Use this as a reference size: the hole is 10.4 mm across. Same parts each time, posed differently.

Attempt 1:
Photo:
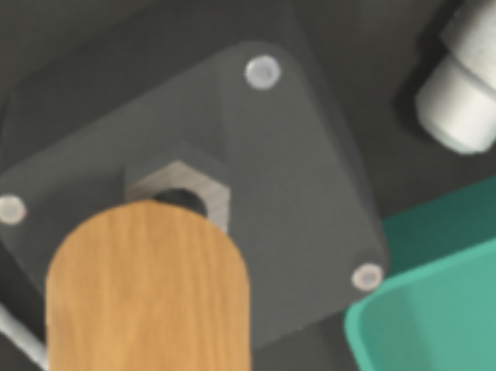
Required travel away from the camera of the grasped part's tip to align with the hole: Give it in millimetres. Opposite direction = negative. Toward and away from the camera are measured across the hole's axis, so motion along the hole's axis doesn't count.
0
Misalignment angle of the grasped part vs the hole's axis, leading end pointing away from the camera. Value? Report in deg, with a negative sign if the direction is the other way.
1

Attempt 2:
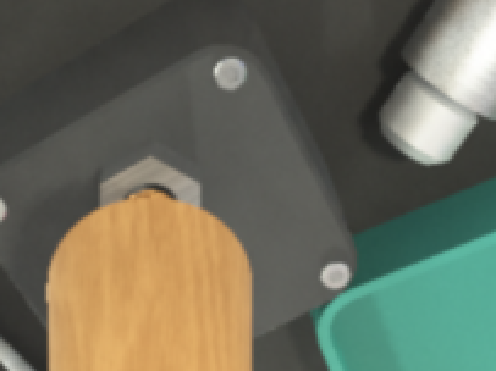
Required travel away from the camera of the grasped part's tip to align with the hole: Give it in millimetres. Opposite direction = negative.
4
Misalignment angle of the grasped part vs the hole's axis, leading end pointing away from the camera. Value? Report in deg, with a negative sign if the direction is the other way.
-6

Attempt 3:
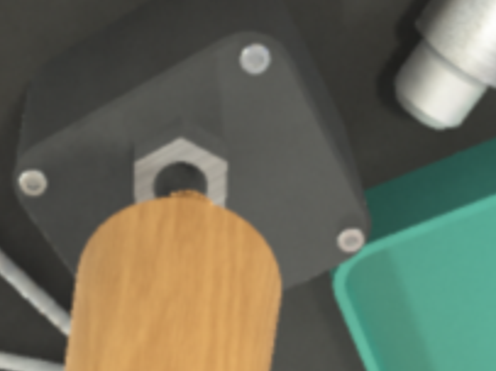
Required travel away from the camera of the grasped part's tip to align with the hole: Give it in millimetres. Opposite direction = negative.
10

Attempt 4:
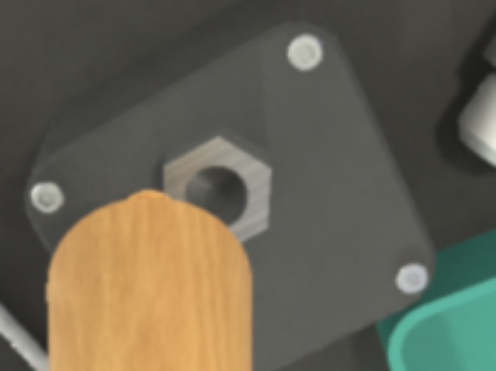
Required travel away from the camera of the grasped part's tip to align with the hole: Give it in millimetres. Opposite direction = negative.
-3
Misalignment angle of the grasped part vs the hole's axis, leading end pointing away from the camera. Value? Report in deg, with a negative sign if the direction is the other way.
-11

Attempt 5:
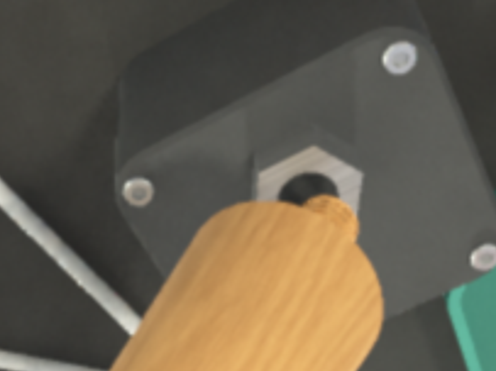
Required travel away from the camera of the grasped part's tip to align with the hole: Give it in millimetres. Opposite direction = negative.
3

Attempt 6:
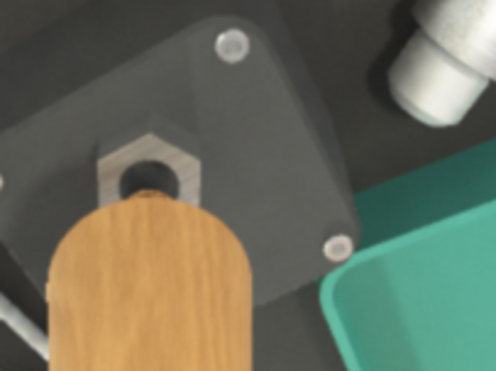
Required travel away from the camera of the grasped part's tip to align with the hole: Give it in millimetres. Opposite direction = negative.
0
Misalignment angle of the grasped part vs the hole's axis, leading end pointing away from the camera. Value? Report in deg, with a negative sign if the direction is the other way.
0

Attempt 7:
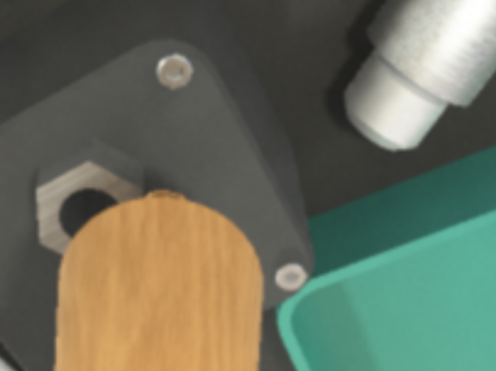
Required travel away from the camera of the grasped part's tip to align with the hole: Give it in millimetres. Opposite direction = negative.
1
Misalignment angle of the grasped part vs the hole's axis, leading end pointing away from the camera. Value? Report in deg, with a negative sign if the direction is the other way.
0

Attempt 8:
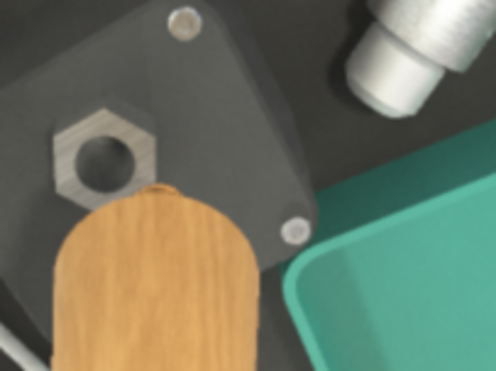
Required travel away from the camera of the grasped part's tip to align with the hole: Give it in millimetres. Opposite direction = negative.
-1
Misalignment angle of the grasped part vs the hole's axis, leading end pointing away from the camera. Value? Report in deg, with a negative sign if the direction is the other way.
-5
